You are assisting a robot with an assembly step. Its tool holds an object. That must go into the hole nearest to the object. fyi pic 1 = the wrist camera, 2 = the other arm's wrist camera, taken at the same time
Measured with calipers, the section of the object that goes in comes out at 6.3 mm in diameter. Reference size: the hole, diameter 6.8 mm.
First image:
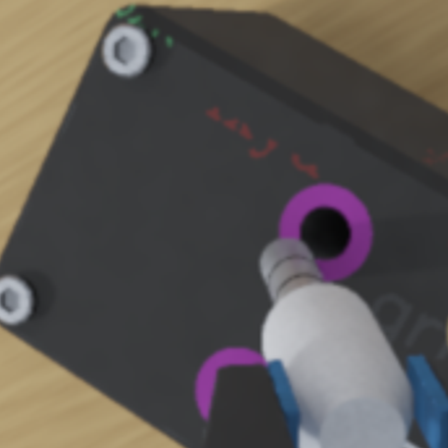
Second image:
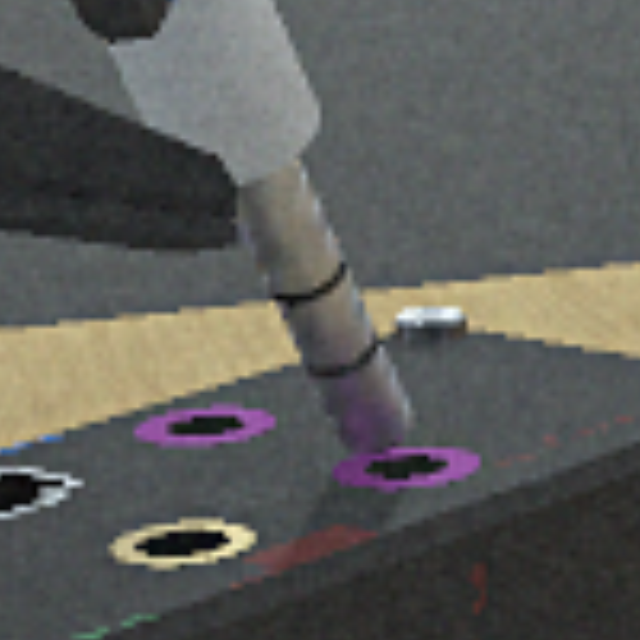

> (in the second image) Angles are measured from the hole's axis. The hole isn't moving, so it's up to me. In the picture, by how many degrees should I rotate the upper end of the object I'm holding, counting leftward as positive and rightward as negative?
-16.5°
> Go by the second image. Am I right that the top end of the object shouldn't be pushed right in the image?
No
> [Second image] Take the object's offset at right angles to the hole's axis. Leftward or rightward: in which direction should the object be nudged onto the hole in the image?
Rightward
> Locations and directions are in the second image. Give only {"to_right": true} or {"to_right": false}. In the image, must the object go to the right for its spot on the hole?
{"to_right": true}
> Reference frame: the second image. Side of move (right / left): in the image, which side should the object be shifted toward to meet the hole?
Right
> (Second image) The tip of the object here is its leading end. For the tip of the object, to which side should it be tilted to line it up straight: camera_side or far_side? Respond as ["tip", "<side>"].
["tip", "camera_side"]
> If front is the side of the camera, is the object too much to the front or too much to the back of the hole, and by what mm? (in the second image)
Too much to the back, 5.5 mm.
